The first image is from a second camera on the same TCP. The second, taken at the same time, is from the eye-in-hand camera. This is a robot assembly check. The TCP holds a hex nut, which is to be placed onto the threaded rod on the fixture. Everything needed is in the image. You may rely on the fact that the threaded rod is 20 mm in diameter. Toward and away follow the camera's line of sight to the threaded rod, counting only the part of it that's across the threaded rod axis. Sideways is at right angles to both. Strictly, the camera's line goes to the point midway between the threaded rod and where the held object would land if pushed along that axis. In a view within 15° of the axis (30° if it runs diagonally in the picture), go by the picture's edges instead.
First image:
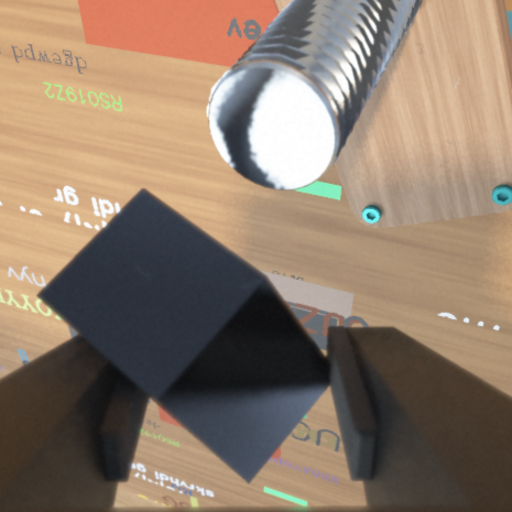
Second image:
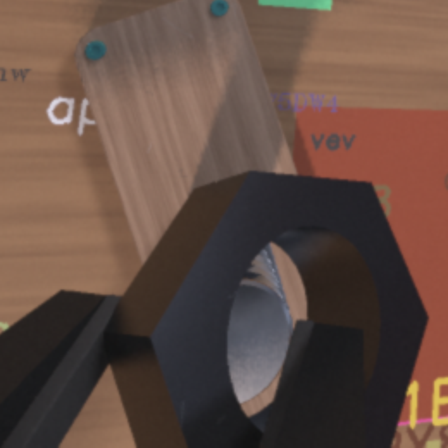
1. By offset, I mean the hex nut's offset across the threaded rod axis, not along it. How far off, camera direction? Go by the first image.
10.4 mm too far from the camera.
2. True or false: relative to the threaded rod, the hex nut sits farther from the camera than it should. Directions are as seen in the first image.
True
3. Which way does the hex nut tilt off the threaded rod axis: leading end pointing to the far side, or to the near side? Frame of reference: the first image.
near side
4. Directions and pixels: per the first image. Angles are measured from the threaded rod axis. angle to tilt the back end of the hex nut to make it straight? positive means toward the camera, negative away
+29.3°
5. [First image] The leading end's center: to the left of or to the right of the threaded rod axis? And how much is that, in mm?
right, 6.7 mm
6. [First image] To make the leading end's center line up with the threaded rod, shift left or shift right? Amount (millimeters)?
left, 6.7 mm
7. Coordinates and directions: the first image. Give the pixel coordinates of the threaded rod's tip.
[269, 132]
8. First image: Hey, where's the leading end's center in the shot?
[227, 289]
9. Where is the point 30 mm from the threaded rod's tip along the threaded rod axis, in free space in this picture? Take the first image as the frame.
[172, 267]
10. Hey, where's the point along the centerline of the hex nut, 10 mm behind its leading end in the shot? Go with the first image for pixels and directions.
[176, 346]
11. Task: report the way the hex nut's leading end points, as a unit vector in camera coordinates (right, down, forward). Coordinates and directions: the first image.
[0.65, -0.73, 0.21]
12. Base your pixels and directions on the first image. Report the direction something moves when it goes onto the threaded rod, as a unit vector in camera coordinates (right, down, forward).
[0.37, -0.67, 0.65]
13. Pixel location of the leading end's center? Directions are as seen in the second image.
[241, 322]
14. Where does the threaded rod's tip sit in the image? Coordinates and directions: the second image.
[233, 344]
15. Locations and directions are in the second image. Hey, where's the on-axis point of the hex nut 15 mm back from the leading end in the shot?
[301, 325]
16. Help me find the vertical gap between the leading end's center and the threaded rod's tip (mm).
19.2 mm
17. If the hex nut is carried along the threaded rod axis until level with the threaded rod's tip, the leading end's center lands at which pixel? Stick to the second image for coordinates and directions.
[234, 263]
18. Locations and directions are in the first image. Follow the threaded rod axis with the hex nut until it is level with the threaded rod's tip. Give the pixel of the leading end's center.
[276, 208]
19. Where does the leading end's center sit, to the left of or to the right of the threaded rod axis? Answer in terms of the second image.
right
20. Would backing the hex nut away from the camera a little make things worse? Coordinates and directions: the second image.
No
